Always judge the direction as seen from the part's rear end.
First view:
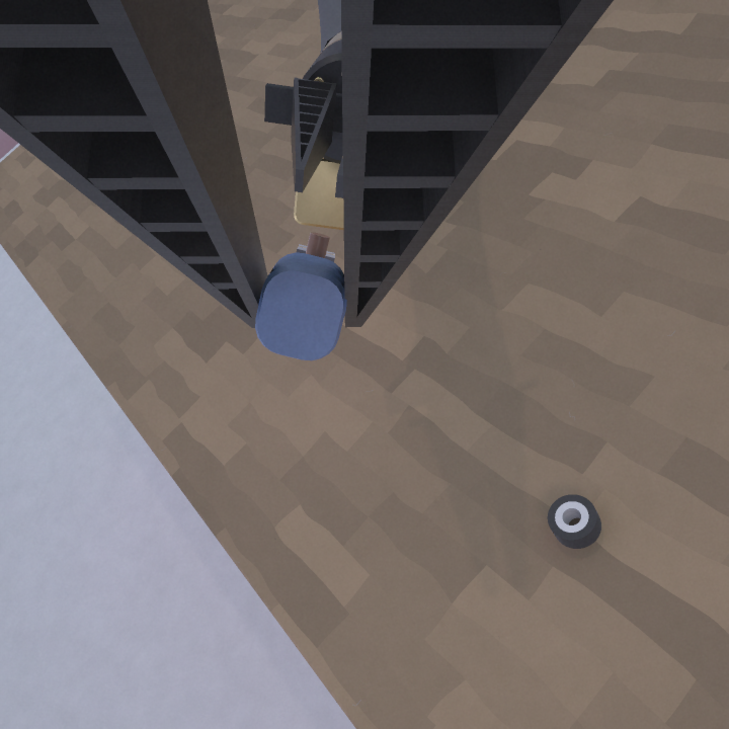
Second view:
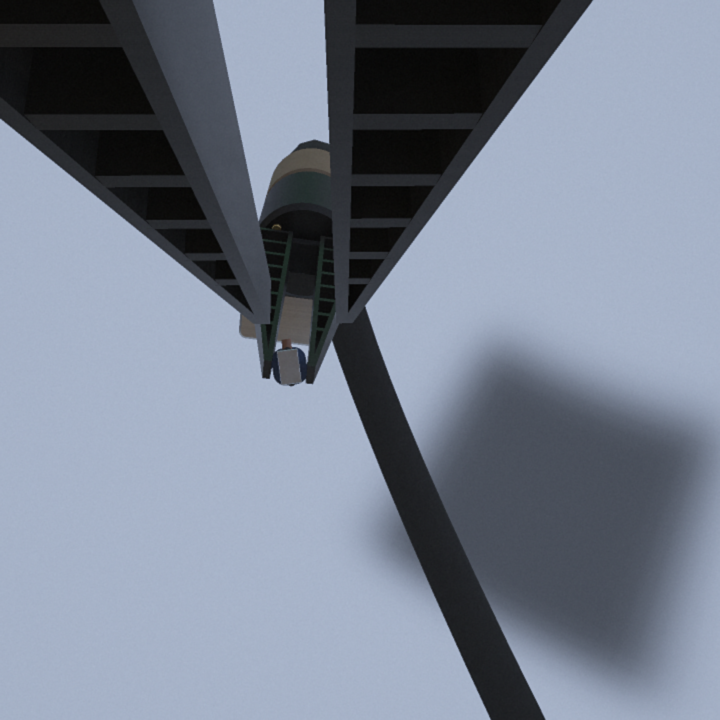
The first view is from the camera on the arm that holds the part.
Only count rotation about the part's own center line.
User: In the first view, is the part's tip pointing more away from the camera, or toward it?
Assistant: Away
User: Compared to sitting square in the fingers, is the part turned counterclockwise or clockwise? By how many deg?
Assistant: 14.5° clockwise
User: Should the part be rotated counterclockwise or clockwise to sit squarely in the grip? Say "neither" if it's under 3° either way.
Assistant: Counterclockwise
